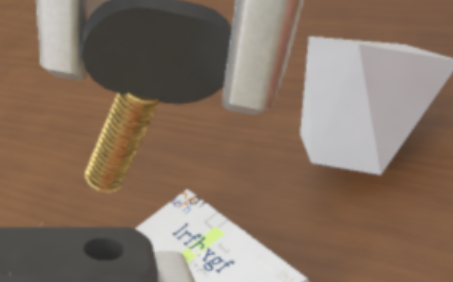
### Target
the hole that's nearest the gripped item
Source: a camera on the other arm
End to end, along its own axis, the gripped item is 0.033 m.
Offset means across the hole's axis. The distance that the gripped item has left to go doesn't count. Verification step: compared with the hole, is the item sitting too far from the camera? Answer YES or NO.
YES

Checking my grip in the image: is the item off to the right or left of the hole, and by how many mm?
Left, 0.7 mm

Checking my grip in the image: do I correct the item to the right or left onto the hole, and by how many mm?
Right, 0.7 mm

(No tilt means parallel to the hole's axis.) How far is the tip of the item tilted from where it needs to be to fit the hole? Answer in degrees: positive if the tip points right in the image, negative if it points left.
-15°

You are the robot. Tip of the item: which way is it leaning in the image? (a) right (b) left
b

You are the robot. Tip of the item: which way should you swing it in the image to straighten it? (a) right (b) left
a

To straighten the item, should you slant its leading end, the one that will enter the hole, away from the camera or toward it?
toward

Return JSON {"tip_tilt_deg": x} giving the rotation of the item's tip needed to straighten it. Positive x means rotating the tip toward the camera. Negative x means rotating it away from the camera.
{"tip_tilt_deg": 14}
